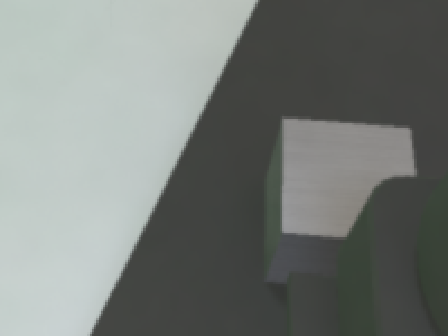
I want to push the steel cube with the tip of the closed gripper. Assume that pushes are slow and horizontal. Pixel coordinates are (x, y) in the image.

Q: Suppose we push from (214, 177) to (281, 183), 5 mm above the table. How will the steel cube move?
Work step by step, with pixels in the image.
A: In the image, it goes mostly right.
The center of mass is at (334, 207). Projected to the push's height, it's at (325, 227).
The push's line passes above the center of mass.
Pushing right, above the center of mass, turns it clockwise.
Answer: It slides, and turns clockwise by about 15° (seen from above).
